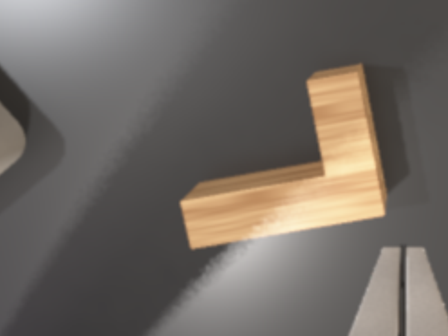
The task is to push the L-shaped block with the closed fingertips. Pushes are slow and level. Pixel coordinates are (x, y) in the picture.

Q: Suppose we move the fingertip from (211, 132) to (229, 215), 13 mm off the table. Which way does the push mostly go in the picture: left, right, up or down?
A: down

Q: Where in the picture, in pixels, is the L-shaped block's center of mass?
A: (306, 172)

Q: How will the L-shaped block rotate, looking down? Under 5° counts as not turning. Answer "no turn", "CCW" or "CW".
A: CCW
